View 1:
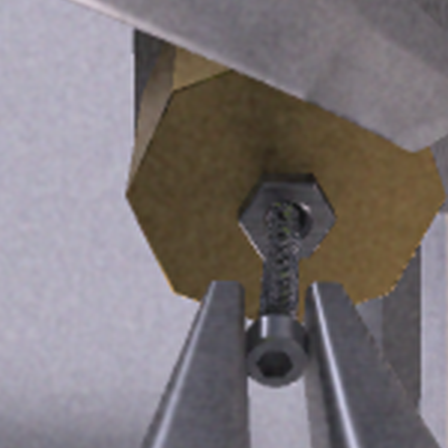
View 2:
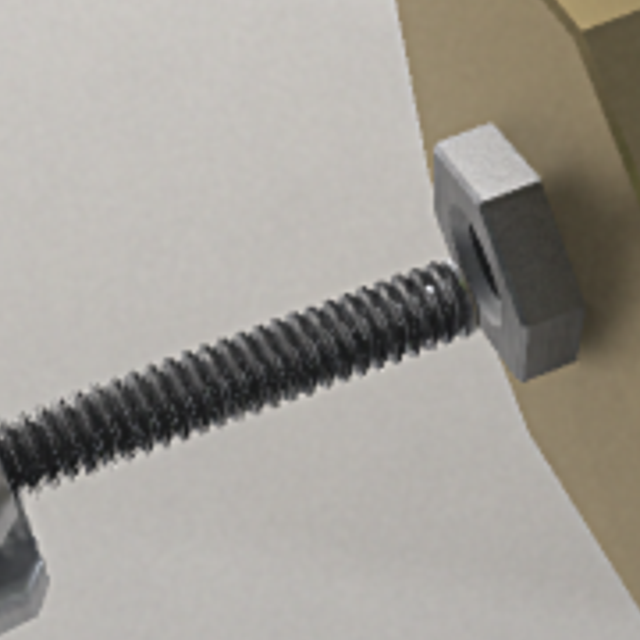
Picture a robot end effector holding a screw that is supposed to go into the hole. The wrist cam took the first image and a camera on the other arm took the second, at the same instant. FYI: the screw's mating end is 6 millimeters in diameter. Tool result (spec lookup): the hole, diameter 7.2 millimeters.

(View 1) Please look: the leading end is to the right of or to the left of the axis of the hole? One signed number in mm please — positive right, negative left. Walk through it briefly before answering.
Leading end at (283, 216), hole at (287, 222)
Gap along the axis ≈ 1.9 mm
Pushed straight in, it lands at (283, 211)
Its miss has a component of 2.9 px left
Scale that way ≈ 5.53 px/mm
Offset = 2.9 / 5.53 = 0.5 mm
Answer: -0.5
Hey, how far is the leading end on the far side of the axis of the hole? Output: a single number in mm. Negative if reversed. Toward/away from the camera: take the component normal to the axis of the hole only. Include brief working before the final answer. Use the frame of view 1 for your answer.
View 1: leading end at (283, 216), hole at (287, 222)
View 2: leading end at (463, 294), hole at (475, 265)
Let g be the gap along the axis, d the offset away from view 1's camera, and s the offset to the right in view 1
s ≈ -0.5 mm
In view 1 it looks -1.0 mm out along the axis: 0.49 g + 0.87 d = -1.0
In view 2 it looks 1.5 mm out along the axis: 0.98 g + 0.11 d + 0.17 s = 1.5
Solving: g = 1.9 mm, d = -2.2 mm
Answer: -2.2
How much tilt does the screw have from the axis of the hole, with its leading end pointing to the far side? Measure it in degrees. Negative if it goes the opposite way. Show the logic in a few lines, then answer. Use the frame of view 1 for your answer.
Leading end at (283, 216)
30 mm back along its center line: (278, 307)
If it were straight, that would be at (295, 310)
The difference has a component of 4.9 px to the near side
At about 5.31 px/mm, that's 4.9 / 5.31 = 0.9 mm
Its back end leans asin(0.9 / 30) = 2° that way, so its leading end points to the far side
Answer: 2
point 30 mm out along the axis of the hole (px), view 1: (299, 315)
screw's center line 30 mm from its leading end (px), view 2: (55, 443)
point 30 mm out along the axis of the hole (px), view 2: (74, 419)
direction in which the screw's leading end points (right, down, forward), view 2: [0.91, -0.32, 0.25]
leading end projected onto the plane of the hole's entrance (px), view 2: (487, 285)
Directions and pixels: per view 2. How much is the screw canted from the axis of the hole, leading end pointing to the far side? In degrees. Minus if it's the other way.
5
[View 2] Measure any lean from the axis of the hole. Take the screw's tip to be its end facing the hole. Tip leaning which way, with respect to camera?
Away from the camera.
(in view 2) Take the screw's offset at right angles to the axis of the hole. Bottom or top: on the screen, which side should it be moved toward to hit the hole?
top
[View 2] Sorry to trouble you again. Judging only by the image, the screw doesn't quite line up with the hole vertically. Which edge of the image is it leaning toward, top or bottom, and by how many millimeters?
Bottom, 1.6 mm
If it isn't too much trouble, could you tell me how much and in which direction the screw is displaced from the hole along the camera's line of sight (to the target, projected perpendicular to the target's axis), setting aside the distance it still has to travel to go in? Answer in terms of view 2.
1.7 mm toward the camera
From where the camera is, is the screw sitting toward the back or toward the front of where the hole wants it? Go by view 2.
front
